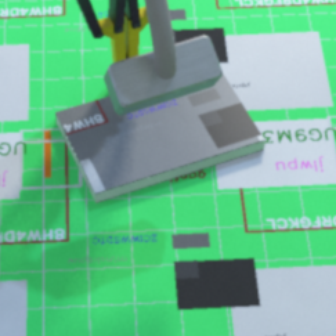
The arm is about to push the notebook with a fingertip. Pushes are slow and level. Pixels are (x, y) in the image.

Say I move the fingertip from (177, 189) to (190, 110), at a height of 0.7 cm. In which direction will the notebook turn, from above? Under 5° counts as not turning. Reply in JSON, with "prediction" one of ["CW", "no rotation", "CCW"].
{"prediction": "CCW"}
